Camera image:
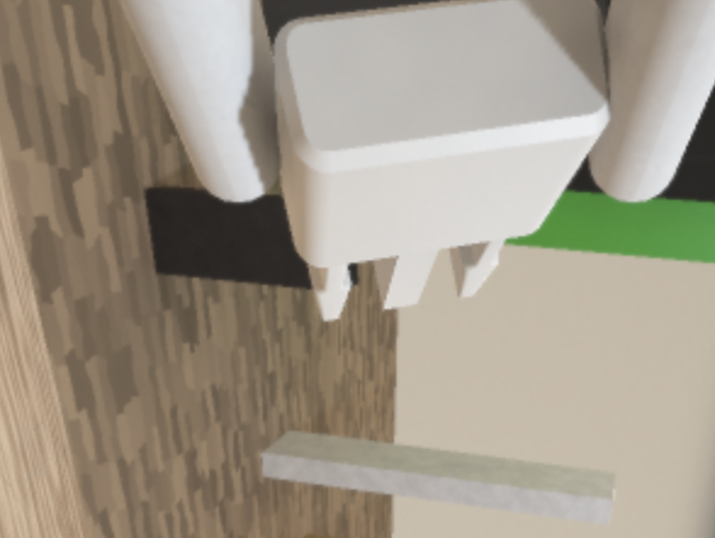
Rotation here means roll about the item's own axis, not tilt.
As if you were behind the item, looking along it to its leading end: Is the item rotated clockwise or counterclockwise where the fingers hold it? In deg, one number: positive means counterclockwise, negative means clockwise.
12
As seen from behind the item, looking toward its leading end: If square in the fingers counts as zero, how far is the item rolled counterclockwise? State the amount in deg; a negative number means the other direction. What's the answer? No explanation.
12
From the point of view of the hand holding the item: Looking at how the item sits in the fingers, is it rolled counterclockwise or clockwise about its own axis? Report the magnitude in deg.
counterclockwise, 12°
